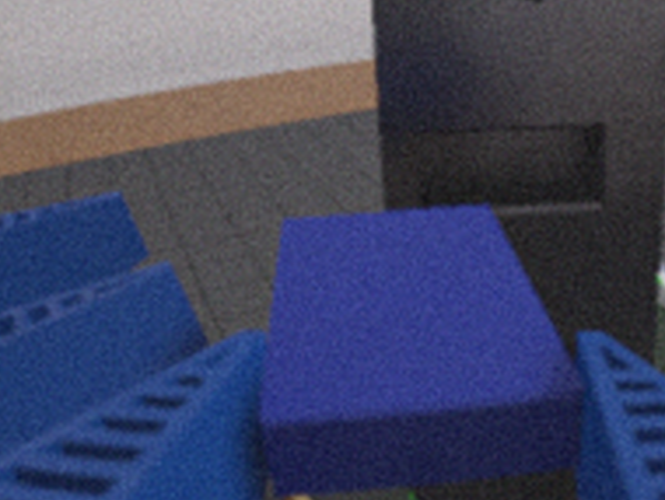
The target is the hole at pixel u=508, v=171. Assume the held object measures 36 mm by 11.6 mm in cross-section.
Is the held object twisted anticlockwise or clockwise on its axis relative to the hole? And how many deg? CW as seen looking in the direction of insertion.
clockwise, 1°
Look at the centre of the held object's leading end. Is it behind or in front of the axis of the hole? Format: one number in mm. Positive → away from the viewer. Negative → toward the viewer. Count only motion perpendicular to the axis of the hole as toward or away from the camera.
-4.8
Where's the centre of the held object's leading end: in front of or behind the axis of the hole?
in front
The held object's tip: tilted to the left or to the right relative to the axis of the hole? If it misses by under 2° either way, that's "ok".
left
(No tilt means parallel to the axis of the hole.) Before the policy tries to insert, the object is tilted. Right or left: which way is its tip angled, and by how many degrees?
Left, 6 degrees
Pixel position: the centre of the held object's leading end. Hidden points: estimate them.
x=387, y=241
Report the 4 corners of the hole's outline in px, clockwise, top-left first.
x=412, y=137, x=600, y=128, x=599, y=204, x=417, y=214
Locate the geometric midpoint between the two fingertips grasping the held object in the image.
x=421, y=386
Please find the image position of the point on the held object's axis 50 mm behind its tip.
x=416, y=395
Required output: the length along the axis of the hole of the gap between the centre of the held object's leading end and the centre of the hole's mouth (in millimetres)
45.4 mm
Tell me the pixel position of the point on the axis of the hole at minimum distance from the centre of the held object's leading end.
x=533, y=249
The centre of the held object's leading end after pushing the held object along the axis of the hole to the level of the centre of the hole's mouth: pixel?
x=395, y=163
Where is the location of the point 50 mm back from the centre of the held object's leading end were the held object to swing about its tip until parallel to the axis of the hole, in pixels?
x=373, y=399
